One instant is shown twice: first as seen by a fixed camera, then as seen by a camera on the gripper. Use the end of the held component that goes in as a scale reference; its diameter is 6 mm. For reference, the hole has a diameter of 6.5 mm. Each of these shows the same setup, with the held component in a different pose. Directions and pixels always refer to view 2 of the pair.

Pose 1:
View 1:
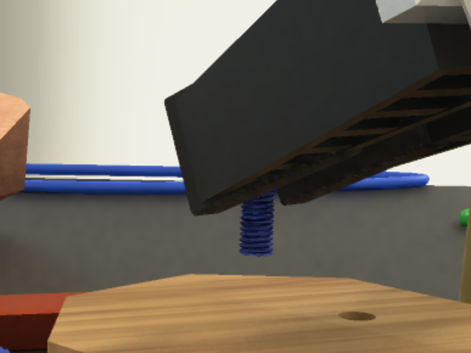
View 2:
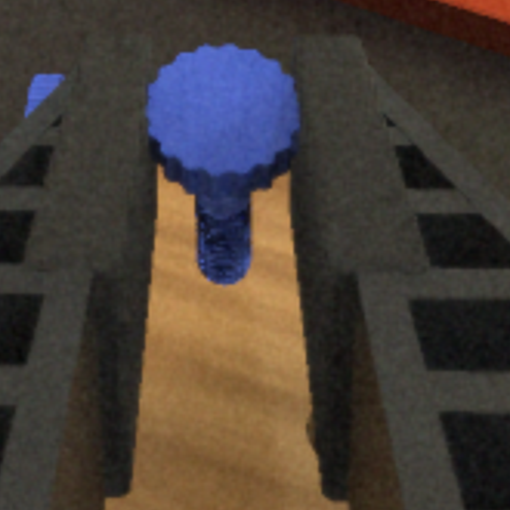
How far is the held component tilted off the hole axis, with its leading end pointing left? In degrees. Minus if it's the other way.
0
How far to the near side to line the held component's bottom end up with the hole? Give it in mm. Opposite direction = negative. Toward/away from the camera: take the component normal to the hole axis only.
11.8

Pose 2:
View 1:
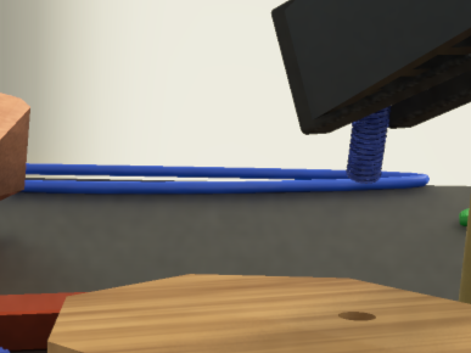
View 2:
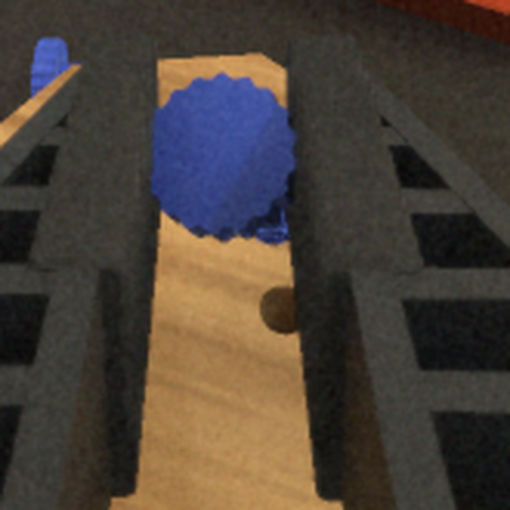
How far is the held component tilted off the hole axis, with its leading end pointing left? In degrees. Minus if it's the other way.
-11
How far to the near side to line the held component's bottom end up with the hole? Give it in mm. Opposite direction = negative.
-1.9

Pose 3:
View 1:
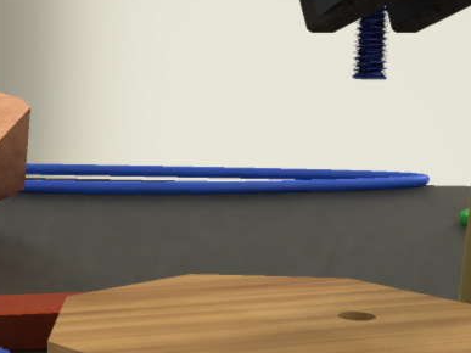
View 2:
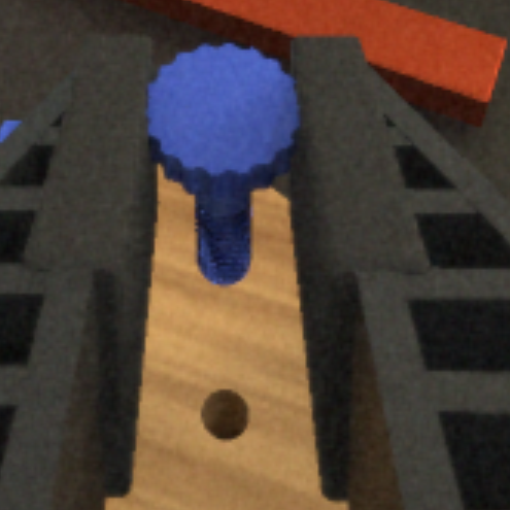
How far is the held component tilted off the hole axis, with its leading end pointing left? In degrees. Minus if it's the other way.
0
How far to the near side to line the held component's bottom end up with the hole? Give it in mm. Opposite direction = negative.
0.0

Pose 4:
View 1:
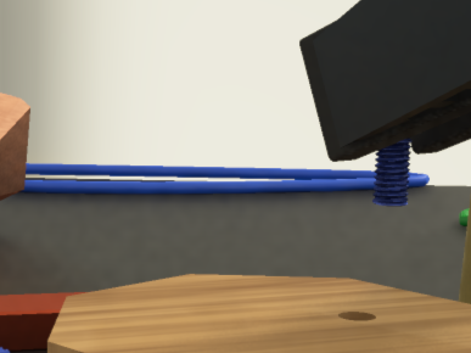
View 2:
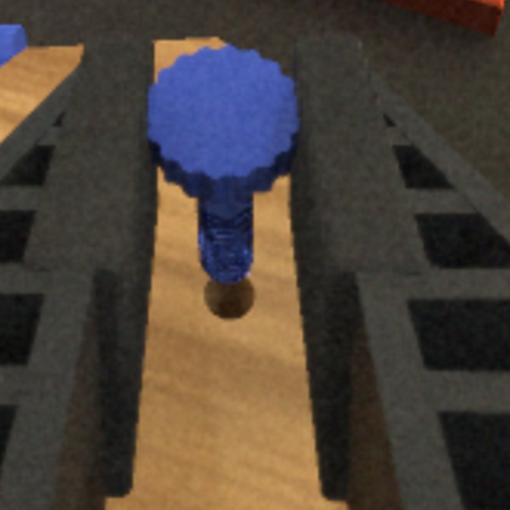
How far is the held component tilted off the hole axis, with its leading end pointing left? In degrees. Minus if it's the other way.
-1
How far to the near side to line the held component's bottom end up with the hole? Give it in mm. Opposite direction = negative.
-6.3
